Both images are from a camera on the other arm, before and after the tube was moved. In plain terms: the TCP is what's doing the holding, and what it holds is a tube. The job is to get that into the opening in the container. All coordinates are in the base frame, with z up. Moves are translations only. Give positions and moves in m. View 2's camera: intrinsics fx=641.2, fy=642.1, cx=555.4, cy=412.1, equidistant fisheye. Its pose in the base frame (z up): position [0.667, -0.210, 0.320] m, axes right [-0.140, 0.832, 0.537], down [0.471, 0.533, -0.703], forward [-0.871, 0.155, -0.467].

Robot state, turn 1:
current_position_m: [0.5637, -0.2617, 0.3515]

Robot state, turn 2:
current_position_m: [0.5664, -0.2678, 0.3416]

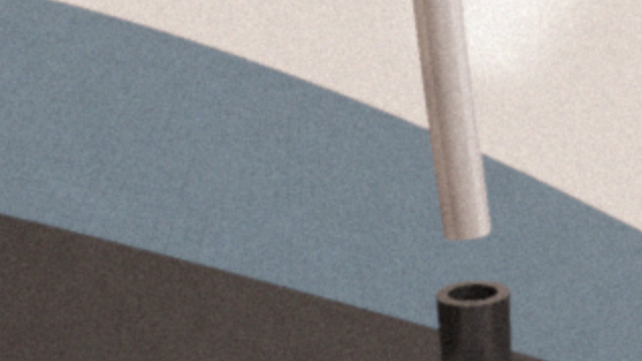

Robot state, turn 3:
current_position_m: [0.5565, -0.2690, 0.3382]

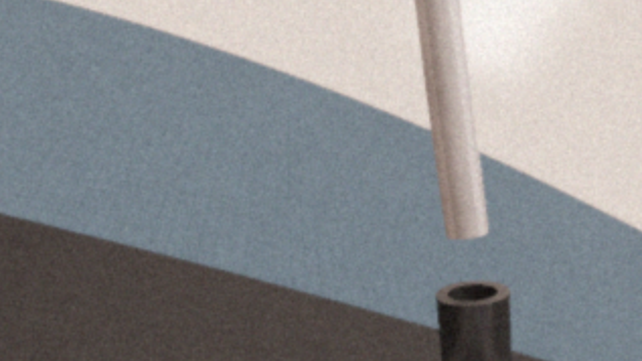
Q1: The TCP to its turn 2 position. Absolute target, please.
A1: [0.5664, -0.2678, 0.3416]
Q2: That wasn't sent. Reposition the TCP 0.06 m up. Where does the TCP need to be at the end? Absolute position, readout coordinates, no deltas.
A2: [0.5565, -0.2690, 0.3982]
